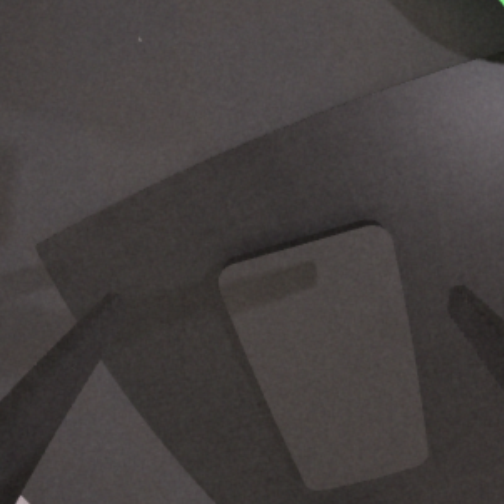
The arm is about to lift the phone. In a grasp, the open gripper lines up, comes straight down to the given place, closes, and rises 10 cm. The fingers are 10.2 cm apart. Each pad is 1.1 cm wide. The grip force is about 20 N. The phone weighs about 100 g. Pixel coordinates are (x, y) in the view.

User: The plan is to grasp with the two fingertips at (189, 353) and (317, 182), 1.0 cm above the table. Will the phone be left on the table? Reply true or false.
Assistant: true
